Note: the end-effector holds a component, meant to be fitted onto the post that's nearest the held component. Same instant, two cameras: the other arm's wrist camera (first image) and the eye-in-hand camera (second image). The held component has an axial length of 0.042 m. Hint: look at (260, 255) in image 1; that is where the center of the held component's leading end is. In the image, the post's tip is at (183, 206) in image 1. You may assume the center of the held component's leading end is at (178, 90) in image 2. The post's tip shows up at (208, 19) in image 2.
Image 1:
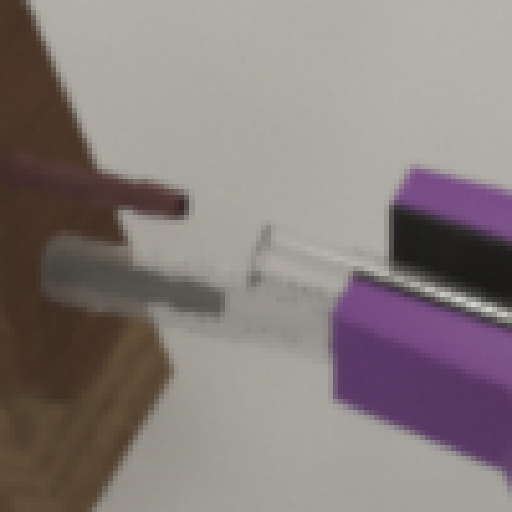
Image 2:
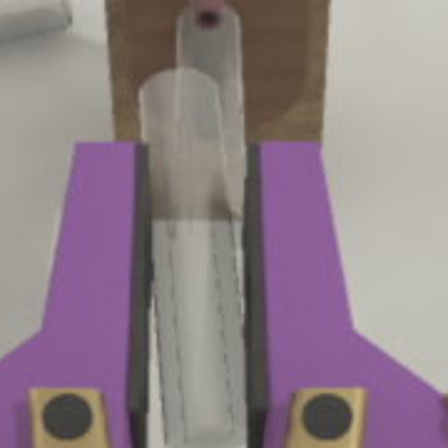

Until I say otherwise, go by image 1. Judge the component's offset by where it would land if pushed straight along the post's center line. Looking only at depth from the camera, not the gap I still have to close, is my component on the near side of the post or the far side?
It's on the near side.

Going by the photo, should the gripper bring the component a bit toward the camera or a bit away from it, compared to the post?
A bit away from the camera, 1 mm.

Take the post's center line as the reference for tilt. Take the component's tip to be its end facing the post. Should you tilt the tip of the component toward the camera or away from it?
away

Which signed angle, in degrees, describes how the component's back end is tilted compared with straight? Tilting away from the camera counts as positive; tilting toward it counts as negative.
+15.9°

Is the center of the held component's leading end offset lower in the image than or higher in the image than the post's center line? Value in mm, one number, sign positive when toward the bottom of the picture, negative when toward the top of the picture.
4

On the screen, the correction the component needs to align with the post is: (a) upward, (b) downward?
(a) upward

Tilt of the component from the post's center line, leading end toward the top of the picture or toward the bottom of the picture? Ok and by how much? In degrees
Up, 6.7°

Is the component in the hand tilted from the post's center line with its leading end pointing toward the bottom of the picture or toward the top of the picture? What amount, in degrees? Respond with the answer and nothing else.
Up, 6.7°

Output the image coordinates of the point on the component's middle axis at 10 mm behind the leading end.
(340, 282)

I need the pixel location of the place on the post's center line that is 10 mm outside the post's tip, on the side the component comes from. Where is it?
(257, 222)

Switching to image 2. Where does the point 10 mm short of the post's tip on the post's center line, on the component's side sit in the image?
(208, 69)

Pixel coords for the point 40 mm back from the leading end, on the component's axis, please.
(207, 416)

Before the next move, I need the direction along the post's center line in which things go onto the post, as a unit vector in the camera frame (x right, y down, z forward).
[0.00, -0.59, 0.81]

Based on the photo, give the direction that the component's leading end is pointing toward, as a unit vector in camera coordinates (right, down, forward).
[-0.08, -0.79, 0.61]

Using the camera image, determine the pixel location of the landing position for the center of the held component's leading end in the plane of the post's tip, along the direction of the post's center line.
(179, 30)

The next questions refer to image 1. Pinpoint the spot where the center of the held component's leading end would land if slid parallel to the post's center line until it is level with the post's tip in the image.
(174, 236)

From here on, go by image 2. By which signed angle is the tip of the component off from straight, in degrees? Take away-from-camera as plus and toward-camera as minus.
-16.5°

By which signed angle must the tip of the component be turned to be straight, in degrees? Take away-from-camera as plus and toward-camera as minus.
+16.5°
